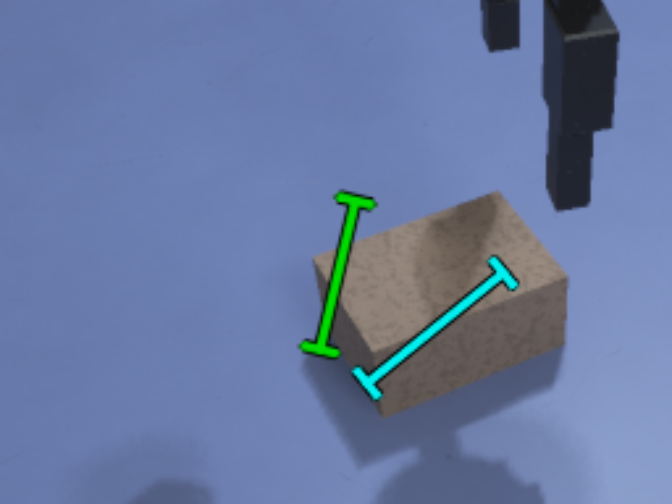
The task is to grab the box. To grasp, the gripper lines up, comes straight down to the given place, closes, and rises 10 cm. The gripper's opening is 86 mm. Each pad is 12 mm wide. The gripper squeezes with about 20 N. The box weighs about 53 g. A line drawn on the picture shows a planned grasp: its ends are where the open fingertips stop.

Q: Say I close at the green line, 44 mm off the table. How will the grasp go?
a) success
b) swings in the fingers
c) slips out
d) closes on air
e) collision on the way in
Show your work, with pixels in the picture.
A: Open fingertips: (320, 349) and (355, 200)
Way in: clear.
Between the pads: nothing. They close 4 mm short of it.
Answer: d
